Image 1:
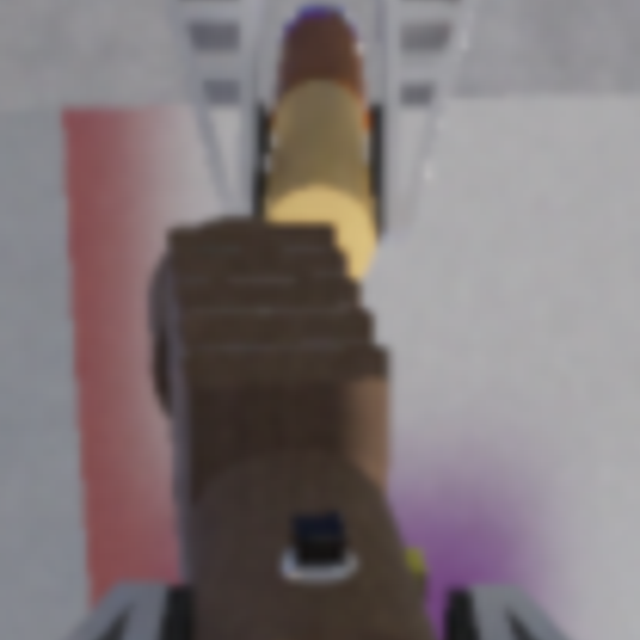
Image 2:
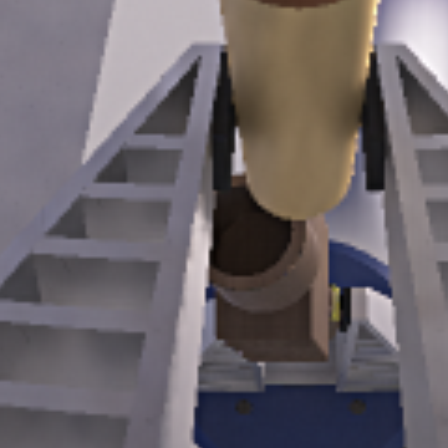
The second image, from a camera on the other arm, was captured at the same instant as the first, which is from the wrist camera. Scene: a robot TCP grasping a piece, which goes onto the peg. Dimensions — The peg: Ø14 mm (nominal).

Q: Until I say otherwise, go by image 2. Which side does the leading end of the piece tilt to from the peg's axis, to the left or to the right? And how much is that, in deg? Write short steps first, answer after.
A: Leading end at (243, 230)
50 mm back along its center line: (288, 292)
If it were straight, that would be at (256, 293)
The difference has a component of 31.9 px to the right
At about 5.0 px/mm, that's 31.9 / 5.0 = 6.4 mm
Its back end leans asin(6.4 / 50) = 7° that way, so its leading end points to the left
=> Left, 7°

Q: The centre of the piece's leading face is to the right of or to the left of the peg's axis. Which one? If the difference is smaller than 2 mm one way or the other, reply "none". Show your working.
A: Leading end at (243, 230), peg at (298, 169)
Gap along the axis ≈ 24.6 mm
Pushed straight on, it lands at (233, 181)
Its miss has a component of 65.7 px to the left
Scale that way ≈ 7.64 px/mm
Offset = 65.7 / 7.64 = 8.6 mm
=> Left
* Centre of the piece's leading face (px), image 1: (238, 299)
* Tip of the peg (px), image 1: (317, 242)
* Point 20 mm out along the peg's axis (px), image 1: (316, 300)
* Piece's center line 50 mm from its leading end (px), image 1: (286, 524)
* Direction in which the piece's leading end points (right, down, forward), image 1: [-0.10, -0.29, 0.95]
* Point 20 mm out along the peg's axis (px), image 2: (298, 211)
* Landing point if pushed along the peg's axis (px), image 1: (248, 228)
